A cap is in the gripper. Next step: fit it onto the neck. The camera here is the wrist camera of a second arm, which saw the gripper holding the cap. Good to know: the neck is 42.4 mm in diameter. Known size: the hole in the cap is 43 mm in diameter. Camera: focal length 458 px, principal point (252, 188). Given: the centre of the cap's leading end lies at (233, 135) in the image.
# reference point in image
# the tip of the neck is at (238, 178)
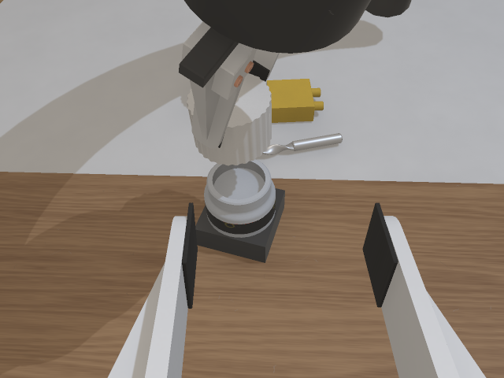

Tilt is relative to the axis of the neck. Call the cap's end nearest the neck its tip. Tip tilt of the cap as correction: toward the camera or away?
As correction, the tip should be tilted 3° toward the camera.
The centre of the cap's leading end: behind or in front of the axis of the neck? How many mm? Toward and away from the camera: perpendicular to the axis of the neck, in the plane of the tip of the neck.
5.5 mm behind
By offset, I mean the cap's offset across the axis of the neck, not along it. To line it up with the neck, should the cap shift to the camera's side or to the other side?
the camera's side
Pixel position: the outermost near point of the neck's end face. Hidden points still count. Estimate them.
(240, 203)
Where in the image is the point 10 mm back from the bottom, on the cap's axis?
(231, 124)
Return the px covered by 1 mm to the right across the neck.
1.5
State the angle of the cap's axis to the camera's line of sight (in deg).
44
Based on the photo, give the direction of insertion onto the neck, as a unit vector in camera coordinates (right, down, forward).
[0.02, 0.64, 0.77]
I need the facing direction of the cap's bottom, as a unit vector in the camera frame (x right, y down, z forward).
[0.04, 0.60, 0.80]
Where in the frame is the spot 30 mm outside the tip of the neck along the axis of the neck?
(236, 145)
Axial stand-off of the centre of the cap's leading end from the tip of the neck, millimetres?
33.1 mm
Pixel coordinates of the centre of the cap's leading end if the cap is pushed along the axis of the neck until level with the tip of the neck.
(235, 172)
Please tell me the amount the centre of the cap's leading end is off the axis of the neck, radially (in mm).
5.8
